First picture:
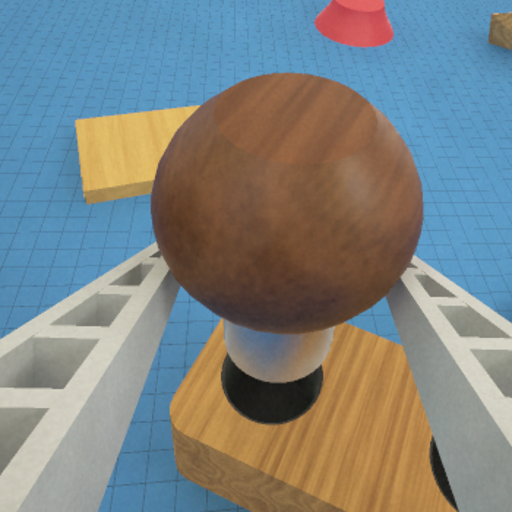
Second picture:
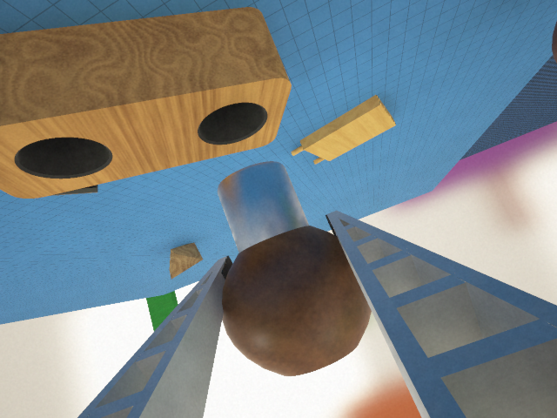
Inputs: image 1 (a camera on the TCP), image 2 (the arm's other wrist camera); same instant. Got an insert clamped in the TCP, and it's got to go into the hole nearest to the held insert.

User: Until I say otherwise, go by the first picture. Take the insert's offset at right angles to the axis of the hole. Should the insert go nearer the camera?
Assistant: No
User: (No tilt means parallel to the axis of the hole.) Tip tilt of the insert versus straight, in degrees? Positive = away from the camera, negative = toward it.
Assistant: -2°
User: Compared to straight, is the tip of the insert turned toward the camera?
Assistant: Yes
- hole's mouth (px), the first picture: (272, 372)
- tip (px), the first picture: (278, 334)
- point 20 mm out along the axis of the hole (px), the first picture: (277, 338)
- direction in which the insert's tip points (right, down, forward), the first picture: [-0.10, 0.78, 0.62]
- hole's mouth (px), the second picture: (233, 125)
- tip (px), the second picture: (250, 178)
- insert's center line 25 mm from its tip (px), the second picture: (272, 234)
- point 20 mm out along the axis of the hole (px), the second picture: (247, 165)
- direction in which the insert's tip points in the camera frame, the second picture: [-0.36, -0.91, 0.20]
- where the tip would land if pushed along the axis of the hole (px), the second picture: (231, 122)
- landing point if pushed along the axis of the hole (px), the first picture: (271, 382)
